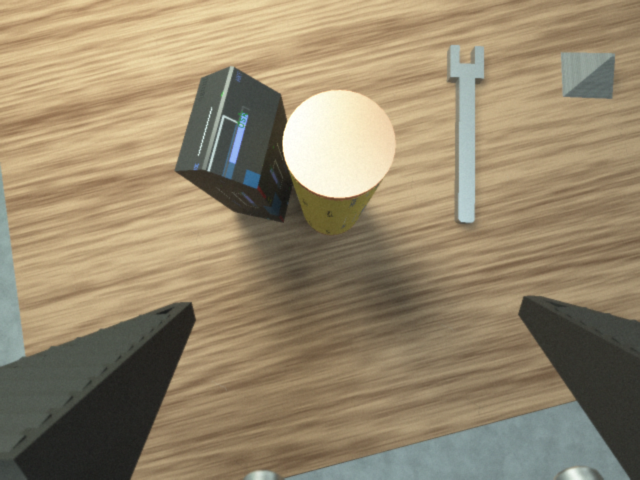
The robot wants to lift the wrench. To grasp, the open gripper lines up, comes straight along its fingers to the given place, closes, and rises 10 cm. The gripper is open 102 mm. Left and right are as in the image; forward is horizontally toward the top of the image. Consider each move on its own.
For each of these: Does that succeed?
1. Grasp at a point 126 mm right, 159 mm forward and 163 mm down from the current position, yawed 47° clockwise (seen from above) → No
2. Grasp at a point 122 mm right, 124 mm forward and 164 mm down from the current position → Yes
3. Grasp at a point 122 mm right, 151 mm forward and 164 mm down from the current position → Yes
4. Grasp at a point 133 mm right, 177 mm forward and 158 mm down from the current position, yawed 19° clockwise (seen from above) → No
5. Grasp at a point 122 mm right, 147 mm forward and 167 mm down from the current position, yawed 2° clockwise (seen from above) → Yes
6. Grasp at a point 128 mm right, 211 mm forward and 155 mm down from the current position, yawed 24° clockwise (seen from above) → No
